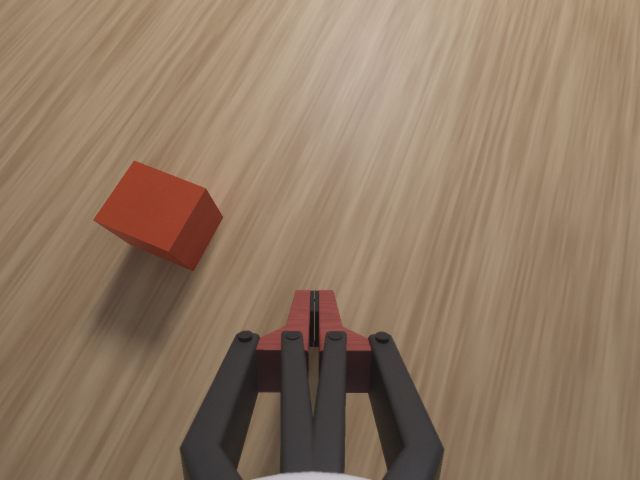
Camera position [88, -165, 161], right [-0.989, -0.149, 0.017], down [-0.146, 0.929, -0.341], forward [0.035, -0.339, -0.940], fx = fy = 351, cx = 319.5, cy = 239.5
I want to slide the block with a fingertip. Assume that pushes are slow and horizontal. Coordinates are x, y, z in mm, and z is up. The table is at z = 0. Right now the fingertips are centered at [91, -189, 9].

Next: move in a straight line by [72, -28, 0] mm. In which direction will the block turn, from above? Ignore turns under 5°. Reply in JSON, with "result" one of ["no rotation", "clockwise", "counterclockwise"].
{"result": "no rotation"}

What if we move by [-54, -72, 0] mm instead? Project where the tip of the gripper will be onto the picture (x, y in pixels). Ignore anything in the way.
[444, 179]
